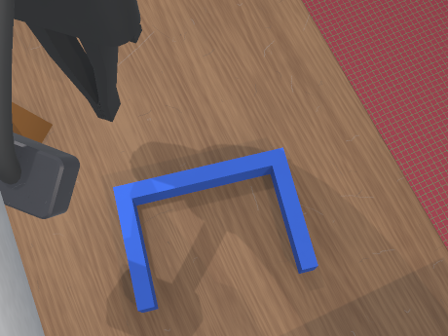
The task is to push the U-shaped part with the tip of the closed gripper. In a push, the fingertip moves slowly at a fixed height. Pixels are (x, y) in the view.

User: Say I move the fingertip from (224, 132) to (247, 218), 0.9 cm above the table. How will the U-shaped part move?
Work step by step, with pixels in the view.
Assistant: In the view, it goes mostly down.
The center of mass is at (209, 210).
The push's line passes right of the center of mass.
Pushing down, right of the center of mass, turns it clockwise.
Answer: It slides, and turns clockwise by about 30° (seen from above).
